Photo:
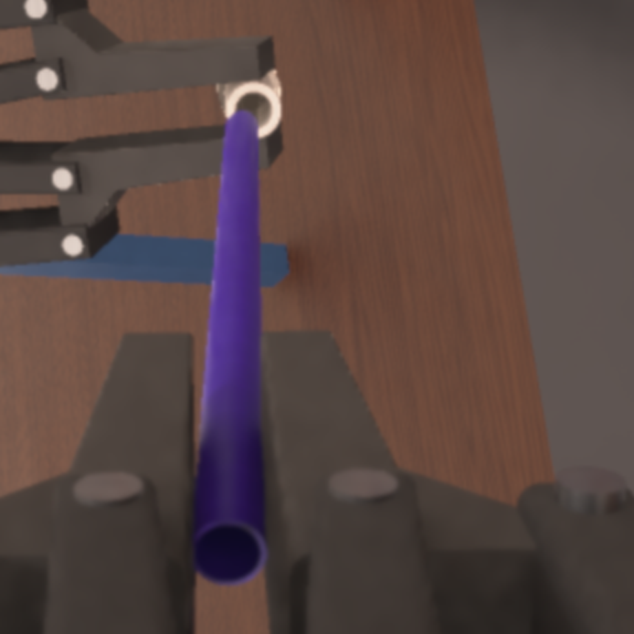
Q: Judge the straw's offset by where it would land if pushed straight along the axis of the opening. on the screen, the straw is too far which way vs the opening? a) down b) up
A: a
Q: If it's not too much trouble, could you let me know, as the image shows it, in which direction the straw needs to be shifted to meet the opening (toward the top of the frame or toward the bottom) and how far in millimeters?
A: Toward the top of the frame, 2 mm
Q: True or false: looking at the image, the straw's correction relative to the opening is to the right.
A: True
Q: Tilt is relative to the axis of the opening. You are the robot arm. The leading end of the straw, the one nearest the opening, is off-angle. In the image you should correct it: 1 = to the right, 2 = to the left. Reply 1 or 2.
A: 2
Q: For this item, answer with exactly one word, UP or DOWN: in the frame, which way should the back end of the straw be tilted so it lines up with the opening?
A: UP
